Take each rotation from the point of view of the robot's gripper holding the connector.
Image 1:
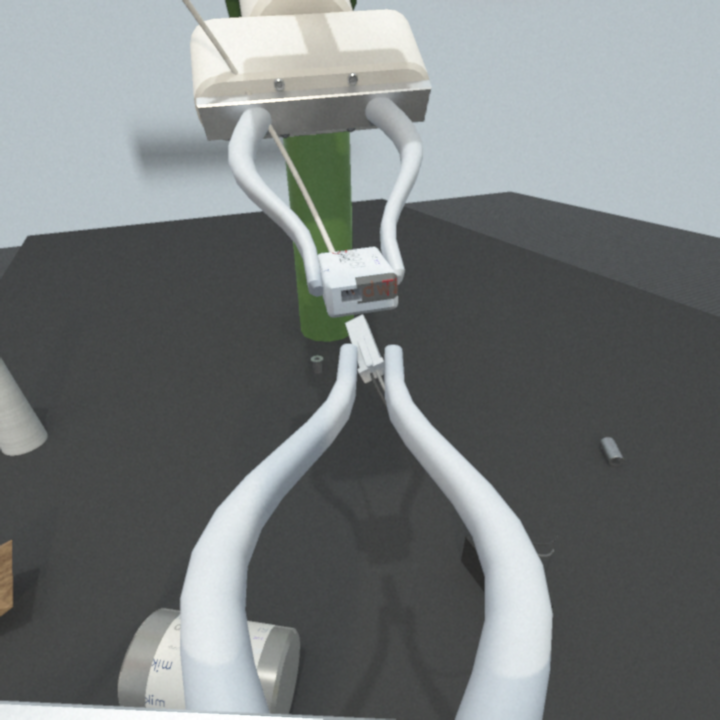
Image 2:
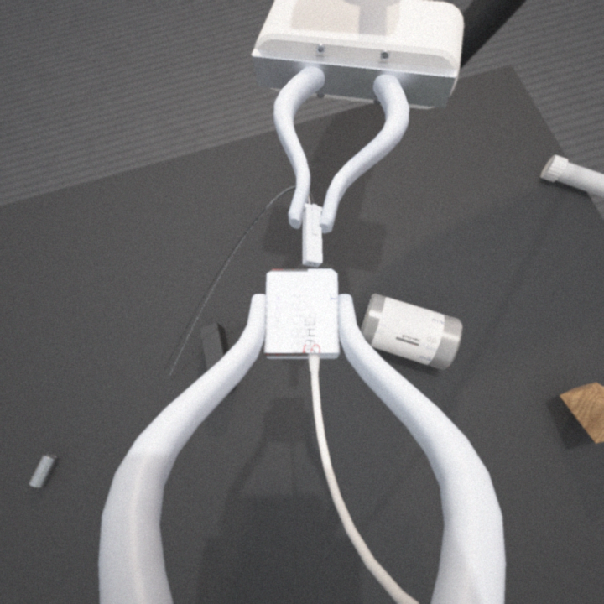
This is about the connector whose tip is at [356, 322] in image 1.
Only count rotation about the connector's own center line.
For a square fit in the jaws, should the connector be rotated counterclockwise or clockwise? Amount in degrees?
clockwise, 24.3°
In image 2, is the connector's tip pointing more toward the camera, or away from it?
toward
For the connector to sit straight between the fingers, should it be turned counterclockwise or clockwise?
clockwise
